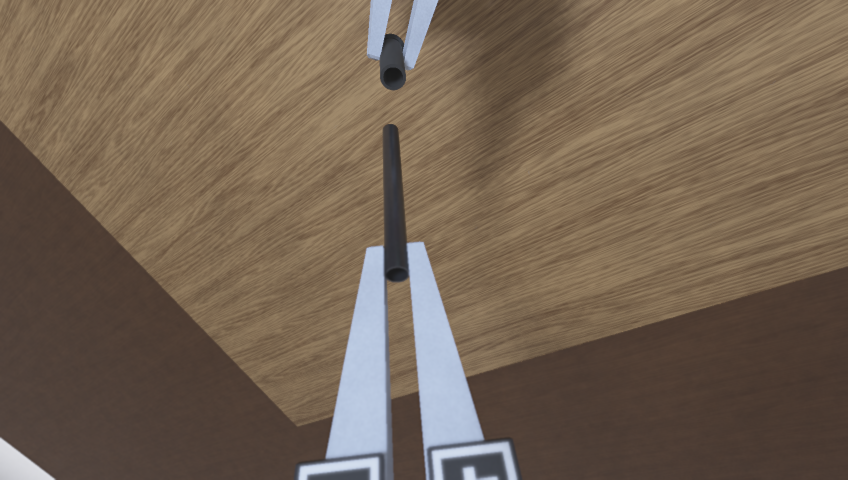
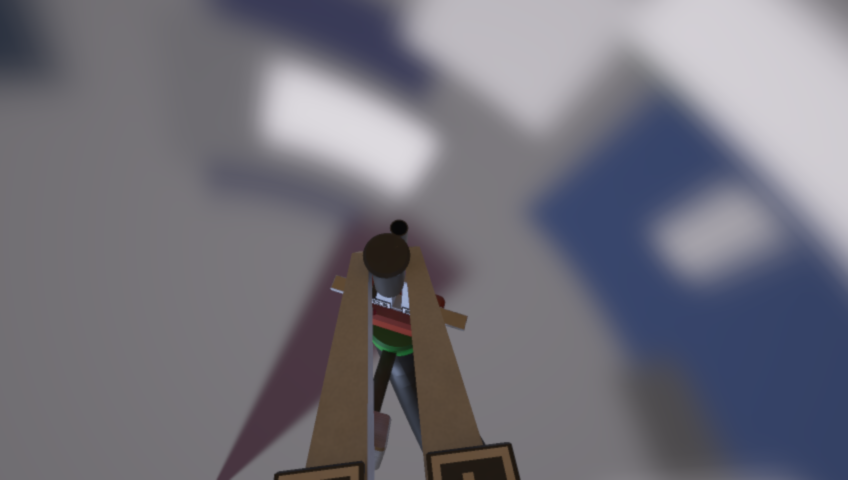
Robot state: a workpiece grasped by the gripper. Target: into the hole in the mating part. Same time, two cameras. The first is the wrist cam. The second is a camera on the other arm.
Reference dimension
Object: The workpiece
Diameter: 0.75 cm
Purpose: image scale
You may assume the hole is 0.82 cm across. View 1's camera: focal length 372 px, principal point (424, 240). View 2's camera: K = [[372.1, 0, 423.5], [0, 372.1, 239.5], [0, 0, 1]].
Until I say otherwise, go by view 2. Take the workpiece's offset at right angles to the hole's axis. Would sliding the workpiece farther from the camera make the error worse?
Yes
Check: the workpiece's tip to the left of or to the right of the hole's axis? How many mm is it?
4.5 mm right
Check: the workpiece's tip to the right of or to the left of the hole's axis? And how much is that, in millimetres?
4.5 mm right
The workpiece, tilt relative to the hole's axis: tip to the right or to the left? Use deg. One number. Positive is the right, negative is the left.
0
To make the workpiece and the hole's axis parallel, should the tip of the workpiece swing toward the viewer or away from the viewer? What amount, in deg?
0°
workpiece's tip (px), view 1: (390, 131)
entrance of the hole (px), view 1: (393, 77)
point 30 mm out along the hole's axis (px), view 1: (396, 111)
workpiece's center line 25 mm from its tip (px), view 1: (391, 162)
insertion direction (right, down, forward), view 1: [-0.09, -0.71, 0.70]
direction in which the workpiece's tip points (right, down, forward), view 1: [-0.09, -0.71, 0.70]
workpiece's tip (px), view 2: (399, 227)
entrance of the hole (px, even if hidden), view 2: (389, 283)
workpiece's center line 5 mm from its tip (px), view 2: (399, 232)
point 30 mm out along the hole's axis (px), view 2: (391, 300)
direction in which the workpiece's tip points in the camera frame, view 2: [0.07, -0.36, -0.93]
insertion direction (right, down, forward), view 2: [0.06, -0.36, -0.93]
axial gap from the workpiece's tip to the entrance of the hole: 1.7 mm
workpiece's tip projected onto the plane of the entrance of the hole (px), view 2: (399, 226)
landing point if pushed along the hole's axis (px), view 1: (390, 129)
